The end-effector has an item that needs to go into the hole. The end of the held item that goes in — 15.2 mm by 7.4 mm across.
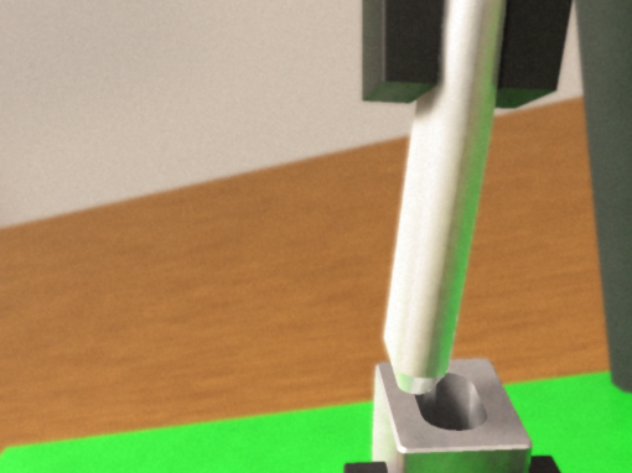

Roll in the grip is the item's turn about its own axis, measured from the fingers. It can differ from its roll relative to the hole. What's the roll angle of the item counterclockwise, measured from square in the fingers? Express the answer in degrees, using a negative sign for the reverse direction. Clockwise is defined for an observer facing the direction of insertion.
0

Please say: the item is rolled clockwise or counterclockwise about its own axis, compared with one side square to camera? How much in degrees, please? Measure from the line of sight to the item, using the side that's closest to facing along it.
counterclockwise, 13 degrees

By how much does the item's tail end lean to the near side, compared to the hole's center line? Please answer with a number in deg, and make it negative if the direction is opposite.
-1

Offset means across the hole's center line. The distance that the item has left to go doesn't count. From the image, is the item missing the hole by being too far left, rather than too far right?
Yes

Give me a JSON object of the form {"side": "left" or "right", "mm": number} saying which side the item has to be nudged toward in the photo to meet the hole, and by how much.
{"side": "right", "mm": 5}

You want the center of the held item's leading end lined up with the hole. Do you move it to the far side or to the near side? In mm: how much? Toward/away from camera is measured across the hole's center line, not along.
far side, 3 mm

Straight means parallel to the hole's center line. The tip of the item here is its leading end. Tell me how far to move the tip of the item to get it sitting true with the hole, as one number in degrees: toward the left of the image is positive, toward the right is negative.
-5°

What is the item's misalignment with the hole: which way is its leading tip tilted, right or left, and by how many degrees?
Left, 5 degrees

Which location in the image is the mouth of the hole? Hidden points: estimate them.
(448, 399)

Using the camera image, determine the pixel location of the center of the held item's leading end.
(411, 378)

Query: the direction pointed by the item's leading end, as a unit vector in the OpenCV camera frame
[-0.05, 0.85, 0.52]

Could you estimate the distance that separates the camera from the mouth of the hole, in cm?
13.0 cm

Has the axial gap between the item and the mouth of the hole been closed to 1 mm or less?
no

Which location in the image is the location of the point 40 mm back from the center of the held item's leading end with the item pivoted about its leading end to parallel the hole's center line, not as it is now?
(430, 68)

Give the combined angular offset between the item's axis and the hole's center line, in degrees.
5 degrees
